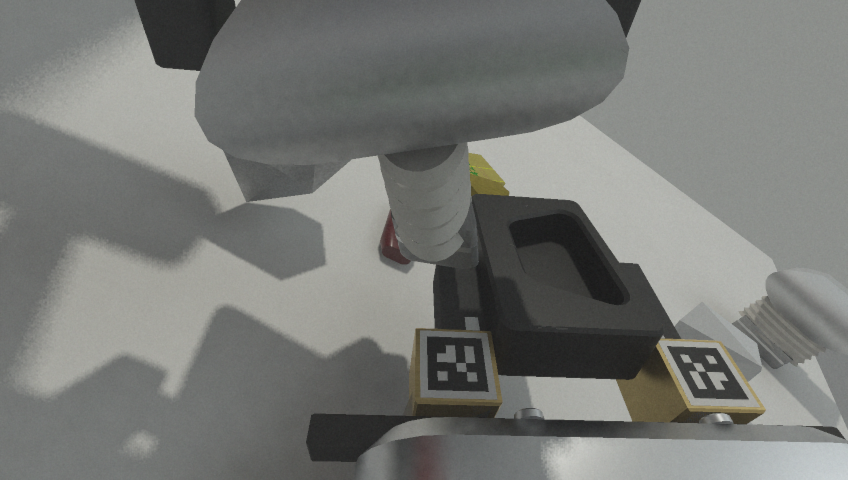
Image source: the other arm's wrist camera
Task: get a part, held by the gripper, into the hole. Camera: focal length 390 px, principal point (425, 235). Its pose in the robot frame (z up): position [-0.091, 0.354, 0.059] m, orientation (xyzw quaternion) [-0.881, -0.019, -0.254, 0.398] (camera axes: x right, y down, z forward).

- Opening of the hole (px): (557, 247)
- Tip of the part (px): (435, 225)
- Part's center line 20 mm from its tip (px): (424, 159)
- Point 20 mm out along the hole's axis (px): (581, 181)
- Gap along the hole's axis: 3.6 mm
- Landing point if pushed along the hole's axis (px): (433, 236)
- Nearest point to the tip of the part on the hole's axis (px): (561, 236)
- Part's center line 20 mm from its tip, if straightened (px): (444, 154)
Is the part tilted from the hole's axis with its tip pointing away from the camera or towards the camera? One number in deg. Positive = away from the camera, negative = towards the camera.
11
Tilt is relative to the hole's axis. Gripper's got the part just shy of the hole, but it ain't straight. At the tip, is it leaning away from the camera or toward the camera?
Away
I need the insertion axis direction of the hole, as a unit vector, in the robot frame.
[0.36, -0.14, -0.92]
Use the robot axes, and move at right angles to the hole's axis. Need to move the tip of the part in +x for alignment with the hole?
Yes
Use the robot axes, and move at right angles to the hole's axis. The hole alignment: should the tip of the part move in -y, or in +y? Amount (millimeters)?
7.0 mm -y
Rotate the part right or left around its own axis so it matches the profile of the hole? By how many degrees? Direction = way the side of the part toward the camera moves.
1 degree left
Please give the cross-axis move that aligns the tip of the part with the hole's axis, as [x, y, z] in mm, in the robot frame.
[30.5, -7.0, 12.8]
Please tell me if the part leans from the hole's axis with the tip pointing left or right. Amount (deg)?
10 degrees right
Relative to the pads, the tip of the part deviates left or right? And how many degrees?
13 degrees right
